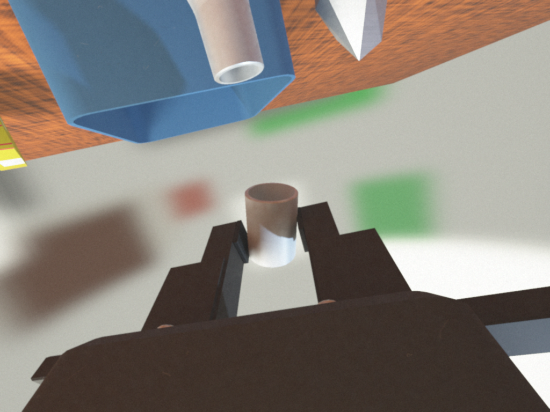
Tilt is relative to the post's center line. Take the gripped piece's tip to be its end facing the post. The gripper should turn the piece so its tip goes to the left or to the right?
So the tip goes to the left.
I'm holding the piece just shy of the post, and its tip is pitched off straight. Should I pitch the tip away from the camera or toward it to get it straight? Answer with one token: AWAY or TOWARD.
AWAY
